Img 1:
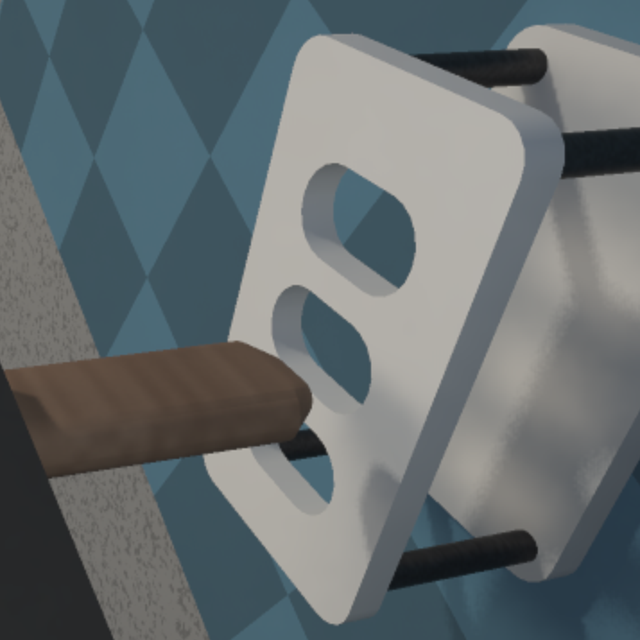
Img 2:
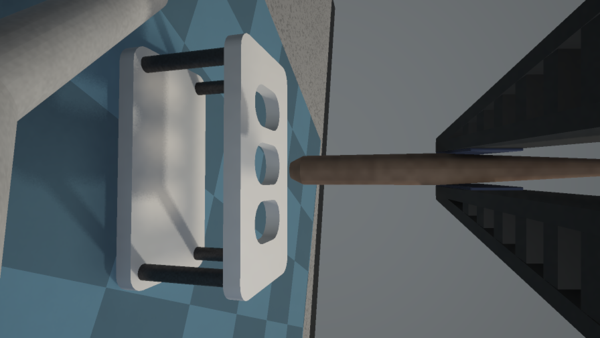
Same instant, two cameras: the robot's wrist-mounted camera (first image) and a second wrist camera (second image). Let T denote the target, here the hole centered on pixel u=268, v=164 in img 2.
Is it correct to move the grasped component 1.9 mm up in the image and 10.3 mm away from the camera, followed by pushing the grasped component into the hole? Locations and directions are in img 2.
Not yet. Twist the grasped component 2.1 degrees clockwise, as seen from its tail end. Then make that move, and guide it straight in.

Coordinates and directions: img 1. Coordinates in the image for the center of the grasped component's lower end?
x=287, y=385

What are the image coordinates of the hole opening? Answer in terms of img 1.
x=317, y=348

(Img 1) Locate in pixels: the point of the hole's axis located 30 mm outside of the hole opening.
x=120, y=374

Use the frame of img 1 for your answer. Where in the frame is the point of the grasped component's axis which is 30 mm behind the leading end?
x=67, y=416

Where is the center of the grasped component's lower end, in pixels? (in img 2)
x=294, y=170

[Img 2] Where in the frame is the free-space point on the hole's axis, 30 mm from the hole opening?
x=361, y=162

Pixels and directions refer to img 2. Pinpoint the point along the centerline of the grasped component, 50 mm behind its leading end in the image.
x=485, y=168

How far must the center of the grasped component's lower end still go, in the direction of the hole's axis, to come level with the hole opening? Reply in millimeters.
12.0 mm

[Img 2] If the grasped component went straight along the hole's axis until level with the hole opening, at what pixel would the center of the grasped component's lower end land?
x=256, y=170

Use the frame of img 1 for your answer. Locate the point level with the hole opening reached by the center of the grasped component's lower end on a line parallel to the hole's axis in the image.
x=368, y=374
